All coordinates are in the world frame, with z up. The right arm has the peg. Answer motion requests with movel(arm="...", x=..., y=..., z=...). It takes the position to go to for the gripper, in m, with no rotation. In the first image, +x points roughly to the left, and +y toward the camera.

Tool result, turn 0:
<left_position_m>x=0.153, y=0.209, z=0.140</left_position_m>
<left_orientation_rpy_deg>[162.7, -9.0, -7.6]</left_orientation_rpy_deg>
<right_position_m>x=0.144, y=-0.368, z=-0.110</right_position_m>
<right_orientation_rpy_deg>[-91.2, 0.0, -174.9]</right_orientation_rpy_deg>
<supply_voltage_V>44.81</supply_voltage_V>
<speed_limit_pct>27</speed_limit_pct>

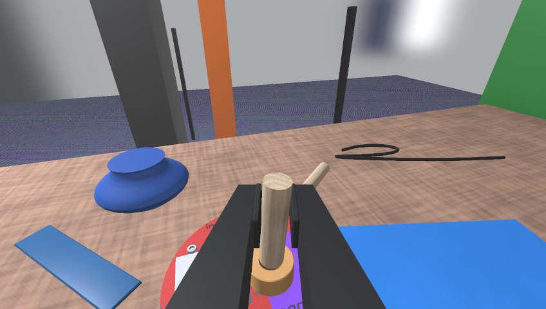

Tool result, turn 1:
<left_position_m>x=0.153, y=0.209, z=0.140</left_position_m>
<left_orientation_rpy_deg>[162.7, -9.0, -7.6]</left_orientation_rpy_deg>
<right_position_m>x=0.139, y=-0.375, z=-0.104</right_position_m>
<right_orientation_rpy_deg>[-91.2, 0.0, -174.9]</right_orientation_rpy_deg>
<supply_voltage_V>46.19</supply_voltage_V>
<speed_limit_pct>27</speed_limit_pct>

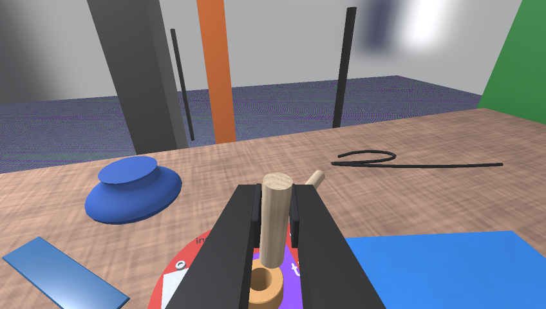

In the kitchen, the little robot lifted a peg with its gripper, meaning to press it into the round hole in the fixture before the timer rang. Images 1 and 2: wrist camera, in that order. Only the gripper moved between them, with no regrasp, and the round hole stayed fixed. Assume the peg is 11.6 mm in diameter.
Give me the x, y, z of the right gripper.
x=0.139, y=-0.375, z=-0.104
